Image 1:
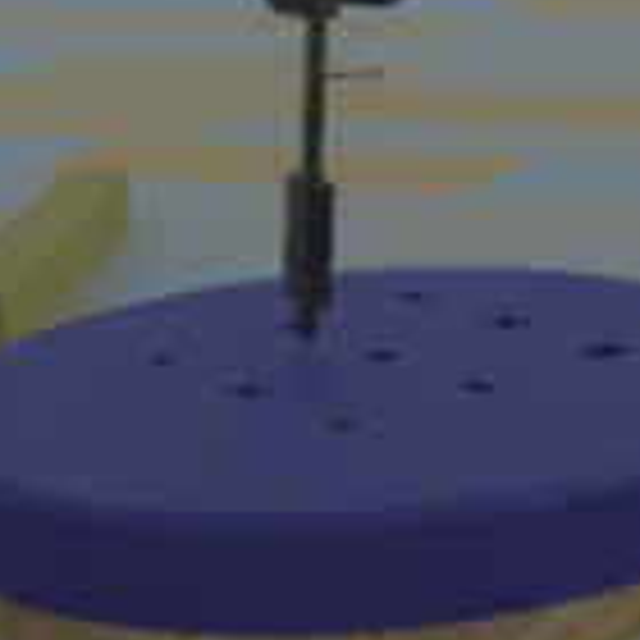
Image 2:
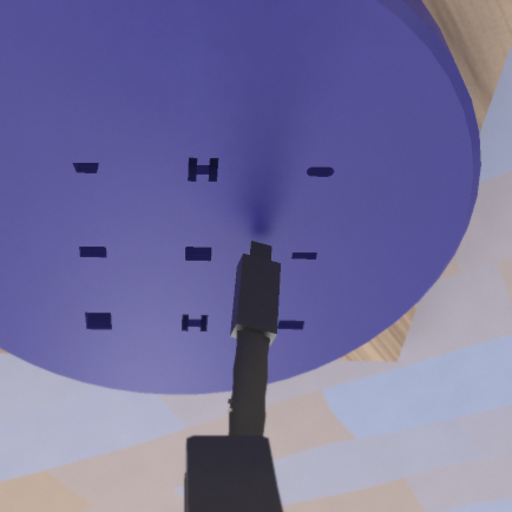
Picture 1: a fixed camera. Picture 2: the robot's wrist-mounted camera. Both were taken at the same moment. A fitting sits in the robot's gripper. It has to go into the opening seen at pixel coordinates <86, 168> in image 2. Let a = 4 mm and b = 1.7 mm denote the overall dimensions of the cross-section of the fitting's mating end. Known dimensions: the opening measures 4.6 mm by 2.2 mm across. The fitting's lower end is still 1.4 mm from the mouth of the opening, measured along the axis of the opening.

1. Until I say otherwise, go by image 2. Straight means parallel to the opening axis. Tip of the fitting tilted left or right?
Right

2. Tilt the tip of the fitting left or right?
Left

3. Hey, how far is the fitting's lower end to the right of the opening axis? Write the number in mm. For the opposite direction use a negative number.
30.7

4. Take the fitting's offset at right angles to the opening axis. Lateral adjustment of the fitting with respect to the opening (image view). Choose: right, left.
Left

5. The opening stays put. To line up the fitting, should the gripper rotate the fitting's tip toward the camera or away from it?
Rotate the tip 2° away from the camera.

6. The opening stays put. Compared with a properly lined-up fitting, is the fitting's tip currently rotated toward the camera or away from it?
The tip is rotated 2° toward the camera.

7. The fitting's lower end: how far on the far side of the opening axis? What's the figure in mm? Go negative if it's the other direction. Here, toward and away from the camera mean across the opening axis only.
16.4

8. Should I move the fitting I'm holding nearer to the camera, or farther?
I should move it nearer.
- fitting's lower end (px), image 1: (305, 335)
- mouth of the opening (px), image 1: (343, 423)
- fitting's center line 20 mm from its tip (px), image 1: (310, 184)
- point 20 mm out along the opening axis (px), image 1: (331, 257)
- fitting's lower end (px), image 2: (260, 246)
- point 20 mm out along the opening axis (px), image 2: (74, 249)
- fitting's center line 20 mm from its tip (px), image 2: (253, 332)
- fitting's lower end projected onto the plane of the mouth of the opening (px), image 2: (259, 240)
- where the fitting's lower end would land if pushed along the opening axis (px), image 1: (306, 346)

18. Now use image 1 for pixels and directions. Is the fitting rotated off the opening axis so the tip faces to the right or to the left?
left

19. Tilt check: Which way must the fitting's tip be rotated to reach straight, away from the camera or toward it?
The tip must be rotated 4° toward the camera.

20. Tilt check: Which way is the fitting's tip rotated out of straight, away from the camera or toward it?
The tip is rotated 4° away from the camera.
